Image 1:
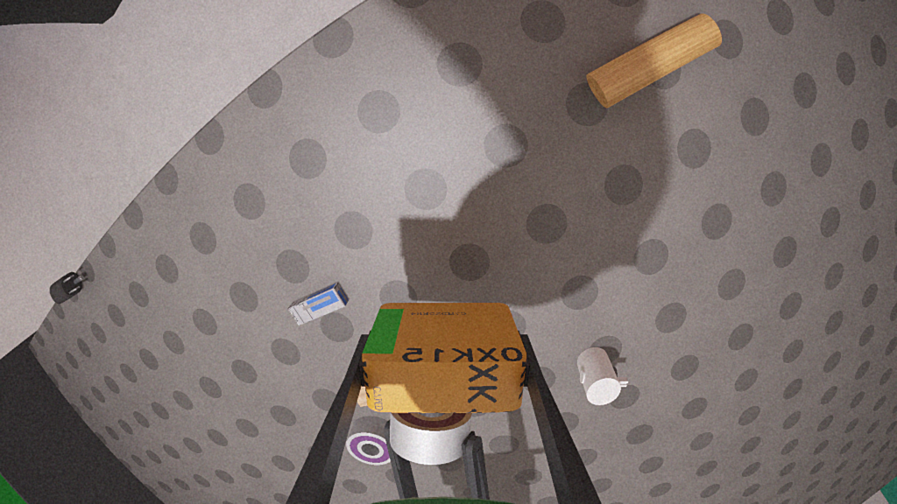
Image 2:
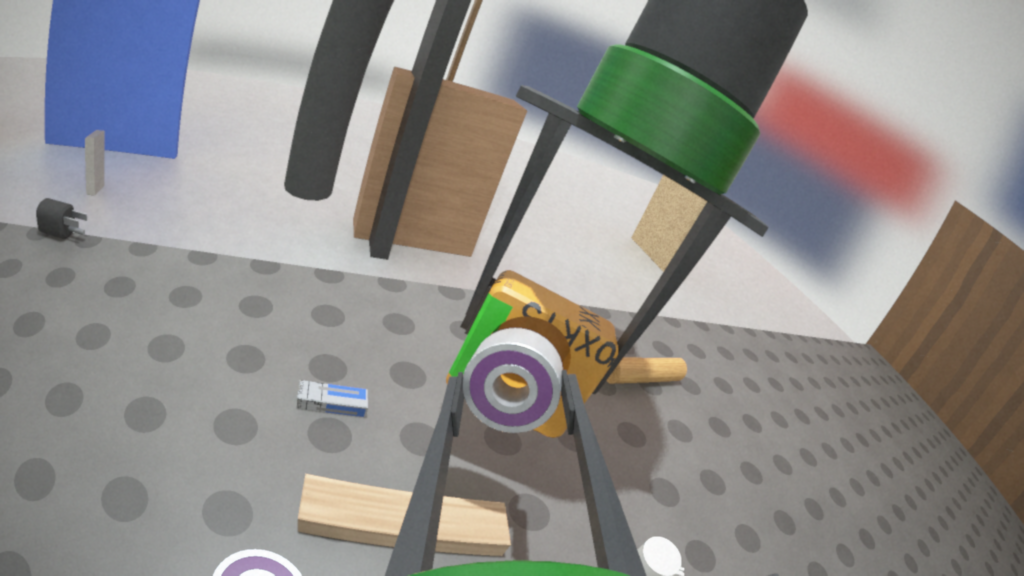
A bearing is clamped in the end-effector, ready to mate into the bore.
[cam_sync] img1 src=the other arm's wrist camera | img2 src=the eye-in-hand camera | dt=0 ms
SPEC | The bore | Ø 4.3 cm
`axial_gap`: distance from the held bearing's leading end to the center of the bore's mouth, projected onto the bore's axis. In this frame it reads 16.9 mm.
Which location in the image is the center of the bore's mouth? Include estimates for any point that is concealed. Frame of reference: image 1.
(436, 383)
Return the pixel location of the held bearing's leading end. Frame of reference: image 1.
(431, 409)
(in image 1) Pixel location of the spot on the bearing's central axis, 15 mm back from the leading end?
(429, 432)
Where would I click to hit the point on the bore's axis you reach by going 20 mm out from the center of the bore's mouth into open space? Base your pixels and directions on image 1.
(436, 415)
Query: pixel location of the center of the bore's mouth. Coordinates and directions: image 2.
(527, 356)
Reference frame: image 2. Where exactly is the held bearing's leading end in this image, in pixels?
(517, 371)
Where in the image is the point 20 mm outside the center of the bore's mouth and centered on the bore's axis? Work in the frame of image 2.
(523, 375)
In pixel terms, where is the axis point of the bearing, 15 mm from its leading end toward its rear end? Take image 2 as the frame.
(512, 384)
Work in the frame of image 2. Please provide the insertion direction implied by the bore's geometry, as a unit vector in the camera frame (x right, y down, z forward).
[0.14, -0.33, 0.93]
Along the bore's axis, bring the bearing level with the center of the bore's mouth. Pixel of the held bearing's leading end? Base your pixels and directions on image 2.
(521, 355)
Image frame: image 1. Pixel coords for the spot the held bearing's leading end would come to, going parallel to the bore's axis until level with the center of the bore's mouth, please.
(430, 382)
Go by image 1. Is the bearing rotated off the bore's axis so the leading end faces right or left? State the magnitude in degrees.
4° right
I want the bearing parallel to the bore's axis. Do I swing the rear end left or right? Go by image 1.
right
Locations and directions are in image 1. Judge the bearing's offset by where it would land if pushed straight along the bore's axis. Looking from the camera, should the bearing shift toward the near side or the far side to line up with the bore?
Near side
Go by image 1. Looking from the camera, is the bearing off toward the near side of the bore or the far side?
Far side
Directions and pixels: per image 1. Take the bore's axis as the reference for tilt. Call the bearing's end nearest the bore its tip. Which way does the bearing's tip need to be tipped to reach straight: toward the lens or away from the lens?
Toward the lens, by 6°.
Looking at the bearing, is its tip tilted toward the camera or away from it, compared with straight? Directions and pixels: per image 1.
away
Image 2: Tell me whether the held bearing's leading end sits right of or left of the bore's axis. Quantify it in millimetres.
3.2 mm left
